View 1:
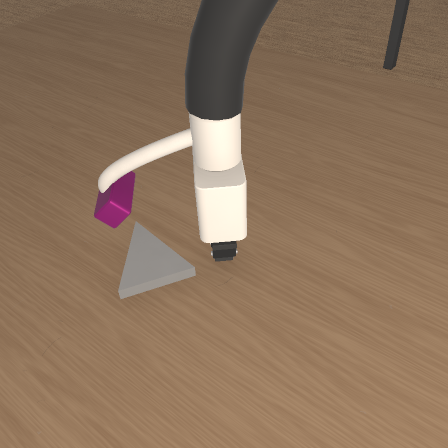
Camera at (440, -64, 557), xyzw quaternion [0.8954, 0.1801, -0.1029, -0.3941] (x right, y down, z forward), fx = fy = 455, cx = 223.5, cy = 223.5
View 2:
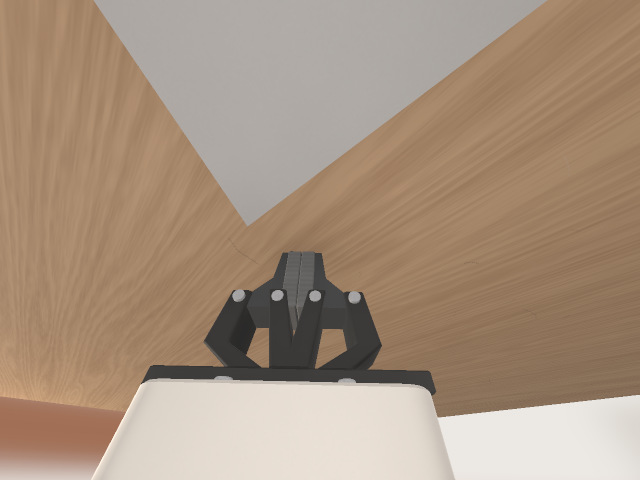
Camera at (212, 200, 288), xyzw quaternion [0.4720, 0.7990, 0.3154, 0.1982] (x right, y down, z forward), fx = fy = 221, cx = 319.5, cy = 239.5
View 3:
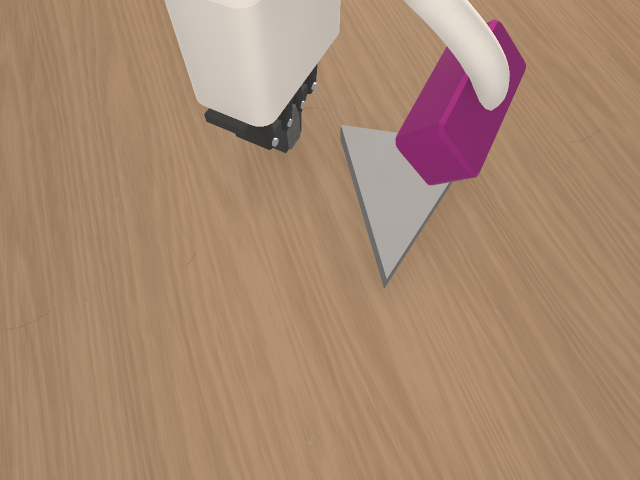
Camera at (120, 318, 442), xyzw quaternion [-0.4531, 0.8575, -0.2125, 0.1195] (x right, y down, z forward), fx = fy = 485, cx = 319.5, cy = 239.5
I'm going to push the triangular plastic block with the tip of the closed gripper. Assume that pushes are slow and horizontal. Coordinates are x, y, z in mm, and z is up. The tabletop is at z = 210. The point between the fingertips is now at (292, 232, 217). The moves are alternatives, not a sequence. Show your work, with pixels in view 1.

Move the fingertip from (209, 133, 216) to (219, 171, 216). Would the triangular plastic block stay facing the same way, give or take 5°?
Center of mass: (150, 261)
Path: (101, 302) to (131, 276)
Looking along the push, its line passes 1 mm left of the center of mass.
The fingertip meets that side 53° from head-on, so it slides along it, and the force ends up right of the center of mass.
That turns it counterclockwise.
Answer: No

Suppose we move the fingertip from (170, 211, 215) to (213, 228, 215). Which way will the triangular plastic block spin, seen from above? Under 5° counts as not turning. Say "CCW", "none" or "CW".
Center of mass: (150, 261)
Path: (114, 239) to (155, 238)
Looking along the push, its line passes 36 mm left of the center of mass.
Pushing on the left turns it clockwise.
Answer: CW

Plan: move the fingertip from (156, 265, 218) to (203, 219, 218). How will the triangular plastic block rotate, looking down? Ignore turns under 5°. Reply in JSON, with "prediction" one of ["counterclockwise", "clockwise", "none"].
Center of mass: (150, 261)
Path: (129, 205) to (142, 240)
The line of the push goes through the center of mass.
That leaves almost no lever to turn it.
Answer: {"prediction": "none"}
